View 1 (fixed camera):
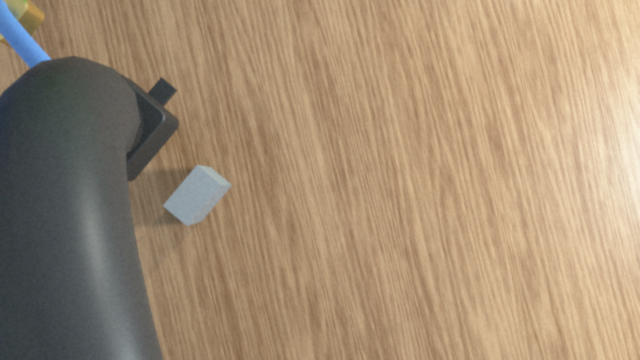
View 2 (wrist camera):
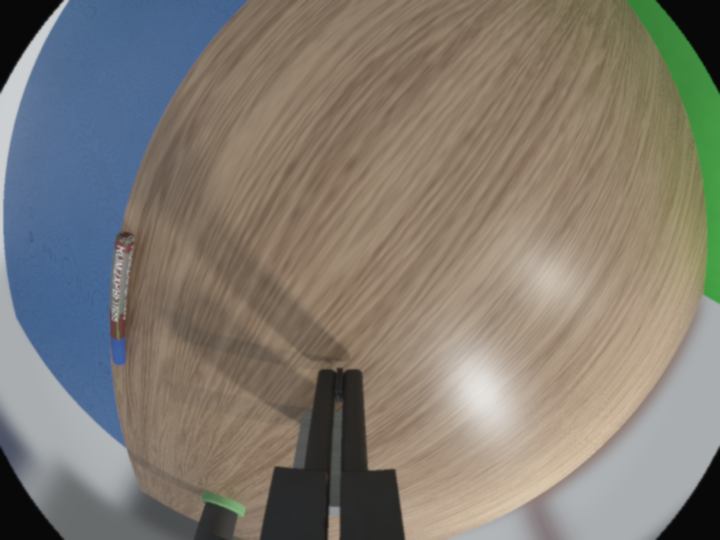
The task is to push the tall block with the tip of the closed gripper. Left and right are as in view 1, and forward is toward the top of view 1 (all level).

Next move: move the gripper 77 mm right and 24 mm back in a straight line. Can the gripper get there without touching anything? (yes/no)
no
